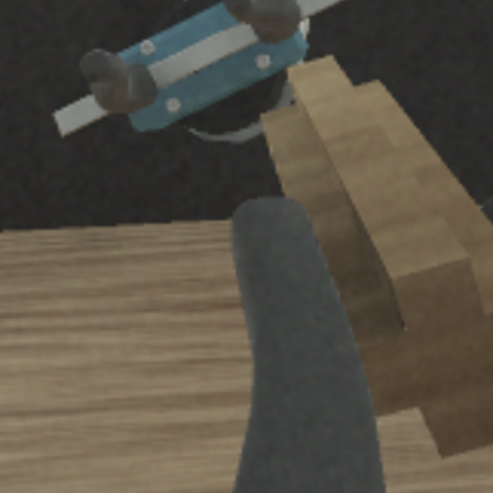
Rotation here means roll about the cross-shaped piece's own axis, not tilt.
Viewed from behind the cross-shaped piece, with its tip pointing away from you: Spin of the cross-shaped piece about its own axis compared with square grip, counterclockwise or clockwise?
Counterclockwise

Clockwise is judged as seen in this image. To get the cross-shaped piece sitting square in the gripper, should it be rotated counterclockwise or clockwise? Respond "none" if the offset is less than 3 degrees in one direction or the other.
Clockwise

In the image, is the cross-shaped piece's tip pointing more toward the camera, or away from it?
Away

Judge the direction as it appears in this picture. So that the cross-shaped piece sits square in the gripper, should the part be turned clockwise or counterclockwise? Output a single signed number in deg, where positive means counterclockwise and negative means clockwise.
-16.5
